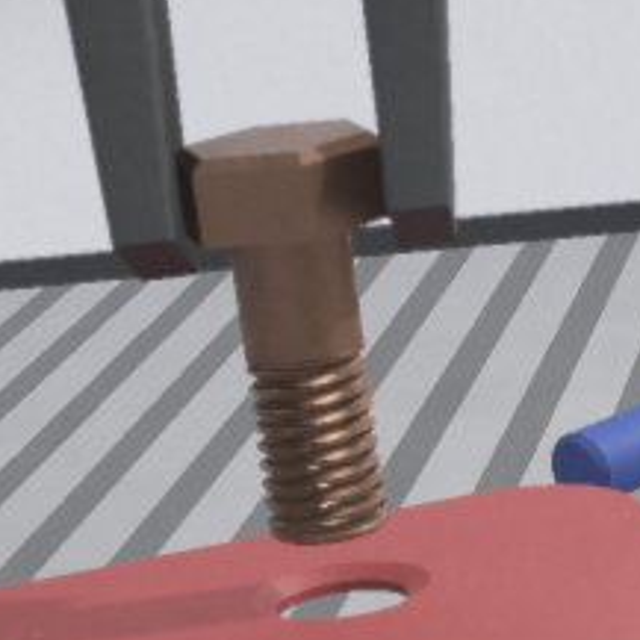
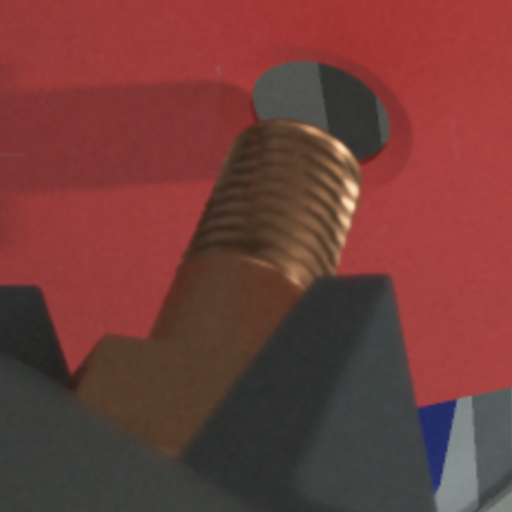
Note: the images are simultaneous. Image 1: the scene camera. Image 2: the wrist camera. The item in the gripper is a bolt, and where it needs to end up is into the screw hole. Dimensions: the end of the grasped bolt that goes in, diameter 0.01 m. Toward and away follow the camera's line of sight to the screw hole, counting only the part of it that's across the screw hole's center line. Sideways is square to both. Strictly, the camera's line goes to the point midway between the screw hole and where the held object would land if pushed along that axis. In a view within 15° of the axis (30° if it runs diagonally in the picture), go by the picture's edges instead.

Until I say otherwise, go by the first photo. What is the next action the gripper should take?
It's lined up and straight, so push it straight in.
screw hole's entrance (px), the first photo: [341, 589]
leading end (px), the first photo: [329, 528]
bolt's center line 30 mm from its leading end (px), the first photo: [279, 165]
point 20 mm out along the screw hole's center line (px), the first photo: [308, 351]
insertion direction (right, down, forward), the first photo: [0.13, 0.97, 0.20]
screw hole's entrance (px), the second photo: [317, 124]
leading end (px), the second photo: [298, 167]
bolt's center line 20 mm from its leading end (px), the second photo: [225, 362]
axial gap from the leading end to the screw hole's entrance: 5.3 mm
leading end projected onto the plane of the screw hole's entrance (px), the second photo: [314, 124]
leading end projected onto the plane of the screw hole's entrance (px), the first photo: [337, 590]
